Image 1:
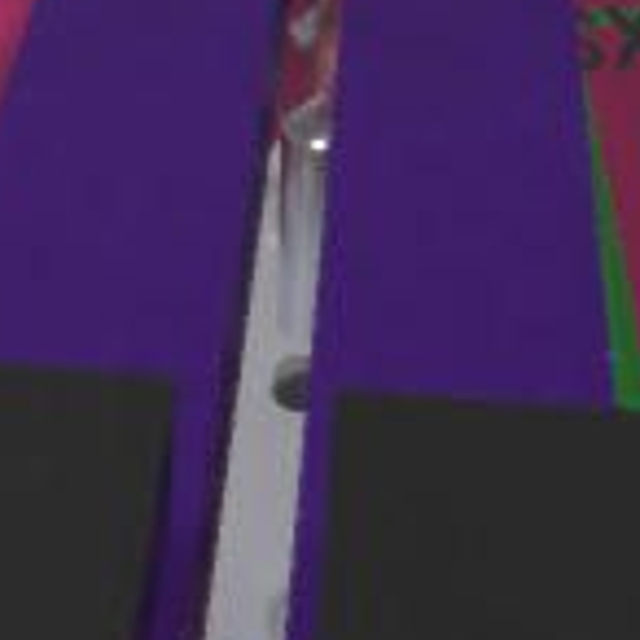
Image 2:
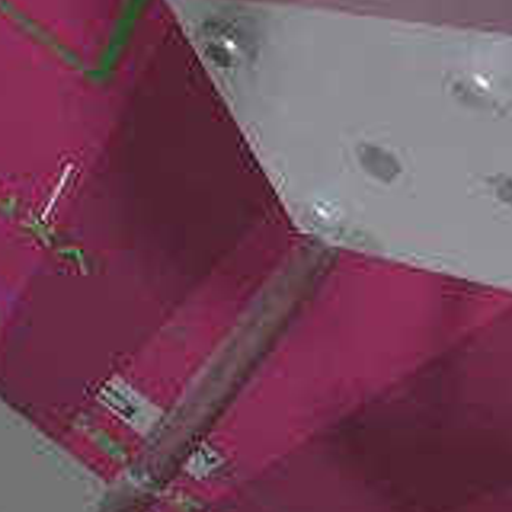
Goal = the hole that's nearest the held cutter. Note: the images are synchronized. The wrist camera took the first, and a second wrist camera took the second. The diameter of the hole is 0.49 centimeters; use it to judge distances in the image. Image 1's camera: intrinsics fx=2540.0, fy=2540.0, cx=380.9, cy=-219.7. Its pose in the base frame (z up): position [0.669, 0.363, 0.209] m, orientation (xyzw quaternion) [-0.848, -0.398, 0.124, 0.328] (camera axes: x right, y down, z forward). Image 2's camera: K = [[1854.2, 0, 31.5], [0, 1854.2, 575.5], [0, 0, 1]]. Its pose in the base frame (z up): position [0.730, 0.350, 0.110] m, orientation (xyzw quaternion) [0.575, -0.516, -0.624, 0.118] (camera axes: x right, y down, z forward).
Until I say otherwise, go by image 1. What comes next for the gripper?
It's lined up and straight, so guide it straight in.
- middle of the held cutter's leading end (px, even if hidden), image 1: (301, 321)
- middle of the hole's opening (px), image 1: (300, 382)
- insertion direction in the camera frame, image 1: [-0.05, 0.65, 0.75]
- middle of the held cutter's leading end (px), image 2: (320, 245)
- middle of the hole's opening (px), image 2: (379, 163)
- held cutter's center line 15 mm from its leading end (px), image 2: (221, 376)
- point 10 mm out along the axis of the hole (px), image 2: (315, 248)
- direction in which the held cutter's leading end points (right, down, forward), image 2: [0.60, -0.78, 0.19]
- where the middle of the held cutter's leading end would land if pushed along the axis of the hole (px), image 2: (381, 165)
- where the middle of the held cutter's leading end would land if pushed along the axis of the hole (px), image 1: (298, 382)
